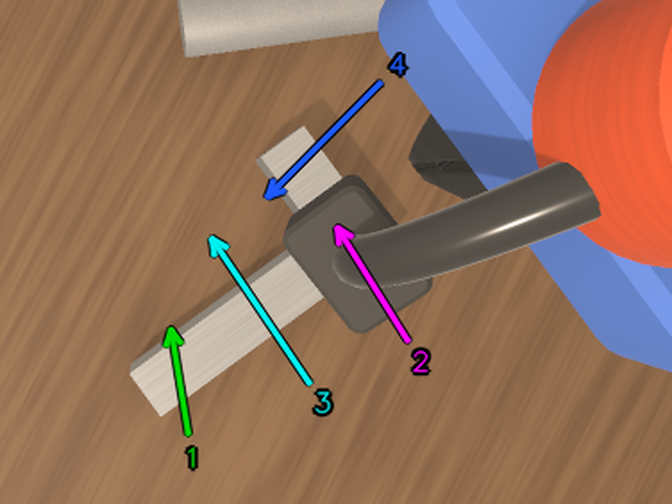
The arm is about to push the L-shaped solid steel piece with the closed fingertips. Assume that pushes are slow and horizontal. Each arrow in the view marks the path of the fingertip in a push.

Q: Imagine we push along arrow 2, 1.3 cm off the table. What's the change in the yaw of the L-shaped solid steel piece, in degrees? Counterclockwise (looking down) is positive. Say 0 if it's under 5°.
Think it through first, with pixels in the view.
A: The push goes from [407, 340] to [337, 227].
In the view, it goes mostly up.
The center of mass is at [270, 275].
The push's line passes right of the center of mass.
Pushing up, right of the center of mass, turns it counterclockwise.
Answer: 19
